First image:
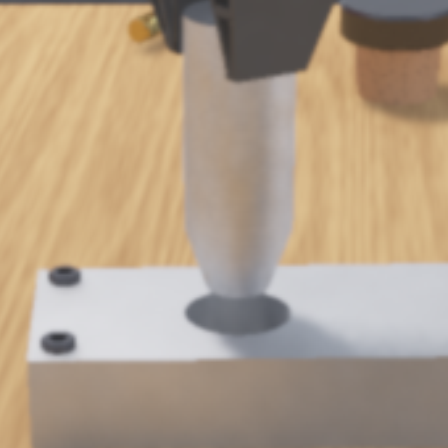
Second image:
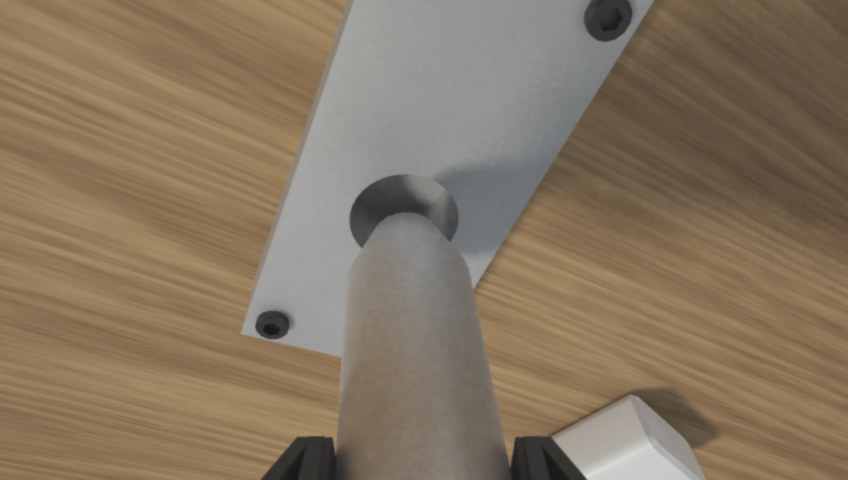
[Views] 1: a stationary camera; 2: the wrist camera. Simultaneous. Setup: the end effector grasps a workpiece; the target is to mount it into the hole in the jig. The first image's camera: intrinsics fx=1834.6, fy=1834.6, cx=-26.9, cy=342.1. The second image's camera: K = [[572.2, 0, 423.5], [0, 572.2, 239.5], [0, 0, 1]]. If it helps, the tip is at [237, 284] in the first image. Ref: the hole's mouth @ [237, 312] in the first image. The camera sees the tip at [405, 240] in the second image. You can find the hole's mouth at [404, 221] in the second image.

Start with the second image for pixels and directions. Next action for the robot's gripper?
It's lined up and straight, so slide it straight in.
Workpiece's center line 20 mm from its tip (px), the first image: [238, 184]
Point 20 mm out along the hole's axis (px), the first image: [238, 214]
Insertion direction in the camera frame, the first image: [0.05, 0.90, 0.44]
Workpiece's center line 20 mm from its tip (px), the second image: [411, 320]
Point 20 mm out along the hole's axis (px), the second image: [409, 294]
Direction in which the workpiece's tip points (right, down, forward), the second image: [-0.07, -0.60, 0.80]
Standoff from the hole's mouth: 6 mm
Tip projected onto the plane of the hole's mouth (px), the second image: [404, 221]
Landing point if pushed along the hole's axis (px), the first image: [237, 312]
